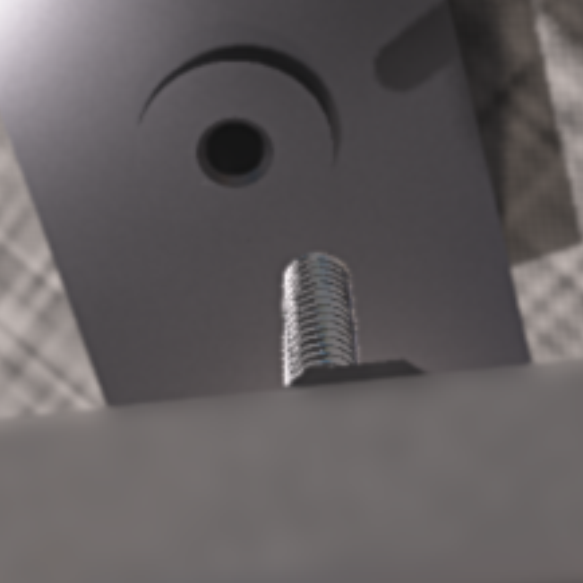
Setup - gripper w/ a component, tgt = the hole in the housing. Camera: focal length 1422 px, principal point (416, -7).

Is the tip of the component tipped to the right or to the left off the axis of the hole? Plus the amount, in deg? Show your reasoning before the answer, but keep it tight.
Tip at (317, 280)
10 mm back along its center line: (320, 343)
If it were straight, that would be at (321, 343)
The difference has a component of 0.2 px to the left
At about 12.47 px/mm, that's 0.2 / 12.47 = 0.0 mm
Its rear end leans asin(0.0 / 10) = 0° that way
Answer: 0°

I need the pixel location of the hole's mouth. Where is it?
(234, 152)

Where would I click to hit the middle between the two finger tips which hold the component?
(368, 535)

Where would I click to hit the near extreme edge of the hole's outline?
(234, 125)

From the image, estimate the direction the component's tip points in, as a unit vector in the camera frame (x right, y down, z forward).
[-0.10, -0.32, 0.94]

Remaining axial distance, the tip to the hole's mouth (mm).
27.1 mm

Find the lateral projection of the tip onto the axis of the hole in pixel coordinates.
(227, 285)

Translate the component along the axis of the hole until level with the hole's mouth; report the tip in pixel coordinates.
(309, 149)

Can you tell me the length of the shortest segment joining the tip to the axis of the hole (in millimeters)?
7.7 mm
